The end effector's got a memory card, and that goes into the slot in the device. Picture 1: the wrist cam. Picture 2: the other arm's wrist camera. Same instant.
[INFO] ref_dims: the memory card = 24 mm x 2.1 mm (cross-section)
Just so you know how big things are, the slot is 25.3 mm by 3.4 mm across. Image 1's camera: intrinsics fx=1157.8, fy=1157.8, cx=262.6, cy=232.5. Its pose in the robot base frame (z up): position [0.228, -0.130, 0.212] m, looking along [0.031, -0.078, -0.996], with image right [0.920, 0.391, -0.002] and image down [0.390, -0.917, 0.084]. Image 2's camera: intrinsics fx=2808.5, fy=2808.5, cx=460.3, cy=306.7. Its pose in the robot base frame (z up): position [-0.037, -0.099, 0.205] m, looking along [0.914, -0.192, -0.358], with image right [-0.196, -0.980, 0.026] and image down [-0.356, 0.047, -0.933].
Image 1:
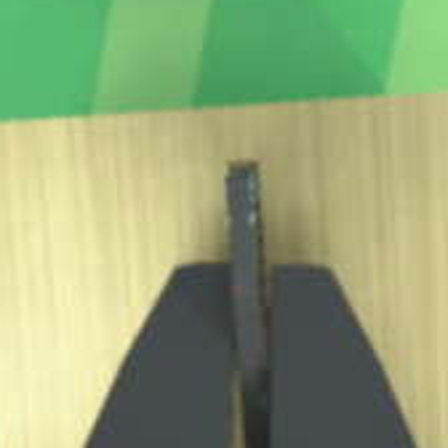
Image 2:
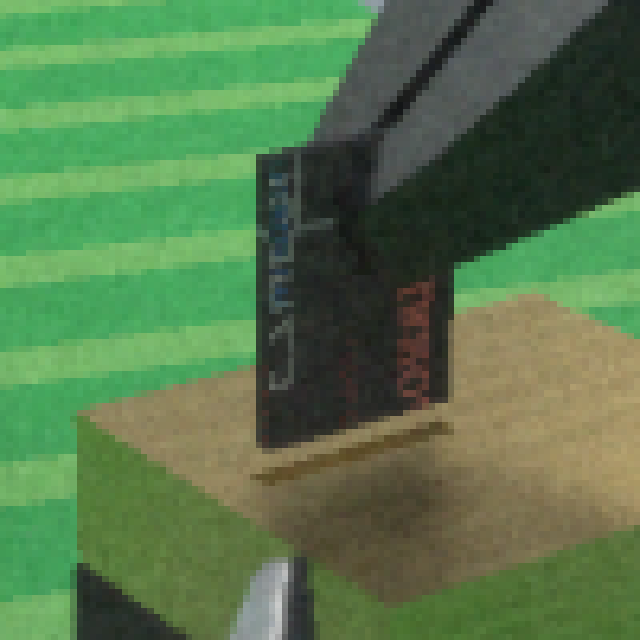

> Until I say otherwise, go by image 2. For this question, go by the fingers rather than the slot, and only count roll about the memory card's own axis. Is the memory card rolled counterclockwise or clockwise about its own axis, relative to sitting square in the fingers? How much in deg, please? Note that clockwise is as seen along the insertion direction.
counterclockwise, 5°
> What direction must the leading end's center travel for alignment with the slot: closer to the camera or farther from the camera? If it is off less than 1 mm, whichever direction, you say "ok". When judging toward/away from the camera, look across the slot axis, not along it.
ok
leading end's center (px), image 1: [251, 276]
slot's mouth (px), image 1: [250, 273]
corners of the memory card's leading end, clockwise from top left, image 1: [234, 167], [253, 166], [268, 384], [249, 385]
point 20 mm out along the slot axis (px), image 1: [247, 298]
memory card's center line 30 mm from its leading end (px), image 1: [247, 319]
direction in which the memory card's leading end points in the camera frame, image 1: [0.00, -0.08, 1.00]
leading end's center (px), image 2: [355, 423]
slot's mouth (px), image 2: [356, 452]
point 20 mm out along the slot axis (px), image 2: [358, 276]
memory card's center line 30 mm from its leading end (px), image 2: [358, 154]
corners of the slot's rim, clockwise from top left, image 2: [248, 475], [440, 420], [459, 430], [267, 486]
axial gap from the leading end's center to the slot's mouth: 3 mm
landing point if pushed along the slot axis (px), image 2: [355, 452]
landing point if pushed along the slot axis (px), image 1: [252, 273]
